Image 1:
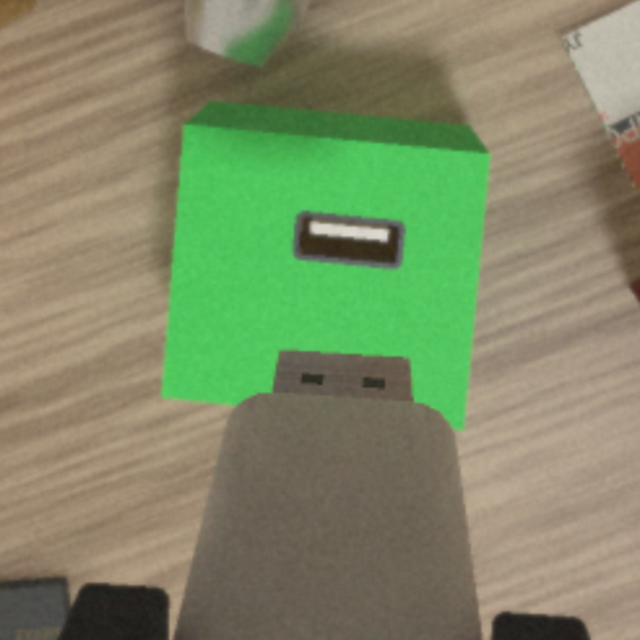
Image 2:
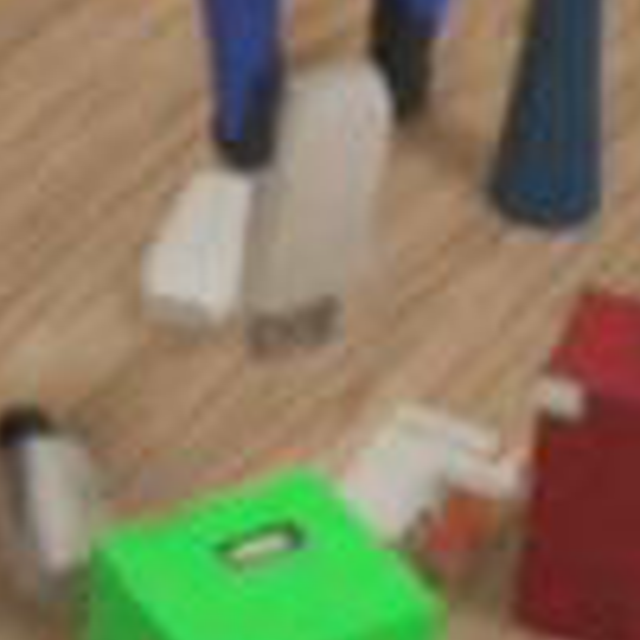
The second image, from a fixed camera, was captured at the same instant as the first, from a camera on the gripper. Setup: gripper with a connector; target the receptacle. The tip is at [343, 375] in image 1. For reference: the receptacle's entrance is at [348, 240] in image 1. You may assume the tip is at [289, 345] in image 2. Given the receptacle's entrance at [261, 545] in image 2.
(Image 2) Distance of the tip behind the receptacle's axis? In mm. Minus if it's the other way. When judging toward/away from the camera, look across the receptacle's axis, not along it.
-2.7
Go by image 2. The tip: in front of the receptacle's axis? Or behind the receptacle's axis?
in front
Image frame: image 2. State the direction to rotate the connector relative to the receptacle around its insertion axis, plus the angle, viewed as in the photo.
clockwise, 3°
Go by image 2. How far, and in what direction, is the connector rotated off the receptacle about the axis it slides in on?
3 degrees counterclockwise
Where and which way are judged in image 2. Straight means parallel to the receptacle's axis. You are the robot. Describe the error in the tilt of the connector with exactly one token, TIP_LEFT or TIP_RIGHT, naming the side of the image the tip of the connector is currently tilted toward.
TIP_LEFT
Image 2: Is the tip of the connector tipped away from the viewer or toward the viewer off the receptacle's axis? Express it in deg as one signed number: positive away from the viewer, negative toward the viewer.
6
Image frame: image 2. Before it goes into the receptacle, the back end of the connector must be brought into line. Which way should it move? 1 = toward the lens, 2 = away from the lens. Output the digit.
2
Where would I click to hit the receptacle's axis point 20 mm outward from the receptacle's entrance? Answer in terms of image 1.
[347, 283]
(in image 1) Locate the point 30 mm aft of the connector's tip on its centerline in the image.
[332, 581]
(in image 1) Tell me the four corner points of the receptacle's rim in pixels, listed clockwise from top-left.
[301, 216], [399, 226], [396, 264], [297, 254]
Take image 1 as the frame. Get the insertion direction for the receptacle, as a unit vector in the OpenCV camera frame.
[0.06, -0.04, 1.00]
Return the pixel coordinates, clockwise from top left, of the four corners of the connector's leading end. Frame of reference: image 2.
[244, 348], [315, 322], [333, 342], [261, 369]
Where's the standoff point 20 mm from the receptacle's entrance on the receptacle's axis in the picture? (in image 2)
[268, 438]
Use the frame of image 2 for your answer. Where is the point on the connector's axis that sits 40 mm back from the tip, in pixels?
[324, 127]
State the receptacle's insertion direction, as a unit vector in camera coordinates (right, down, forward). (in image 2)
[0.00, 0.86, 0.52]
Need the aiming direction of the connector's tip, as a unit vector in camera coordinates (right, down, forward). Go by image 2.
[-0.05, 0.79, 0.61]
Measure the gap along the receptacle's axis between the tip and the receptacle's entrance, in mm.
39.2 mm
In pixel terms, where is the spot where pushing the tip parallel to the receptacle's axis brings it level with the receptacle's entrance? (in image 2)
[273, 558]
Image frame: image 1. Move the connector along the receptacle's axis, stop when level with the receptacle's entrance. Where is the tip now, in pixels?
[347, 266]
